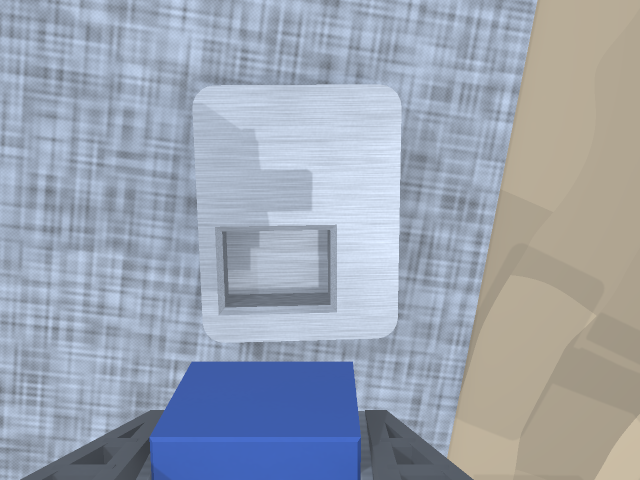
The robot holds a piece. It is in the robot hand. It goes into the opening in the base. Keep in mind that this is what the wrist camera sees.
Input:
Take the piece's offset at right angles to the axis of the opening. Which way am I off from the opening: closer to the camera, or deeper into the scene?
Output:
Deeper into the scene.
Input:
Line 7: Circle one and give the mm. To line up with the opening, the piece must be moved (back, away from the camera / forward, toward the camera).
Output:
Forward, toward the camera, 7.6 mm
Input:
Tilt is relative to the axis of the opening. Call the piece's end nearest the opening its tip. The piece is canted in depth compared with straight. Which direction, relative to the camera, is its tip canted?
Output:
Away from the camera
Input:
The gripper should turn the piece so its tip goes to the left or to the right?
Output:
So the tip goes to the left.
